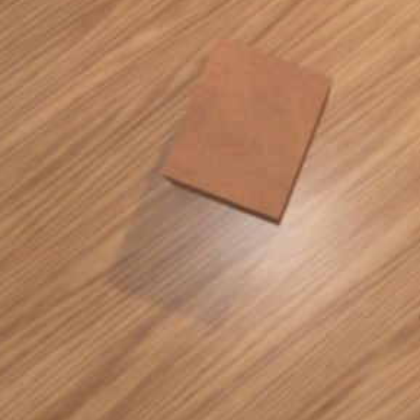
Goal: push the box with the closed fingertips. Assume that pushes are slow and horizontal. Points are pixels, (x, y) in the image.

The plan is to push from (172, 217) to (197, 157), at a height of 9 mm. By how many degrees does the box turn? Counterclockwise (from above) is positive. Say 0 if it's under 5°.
-7
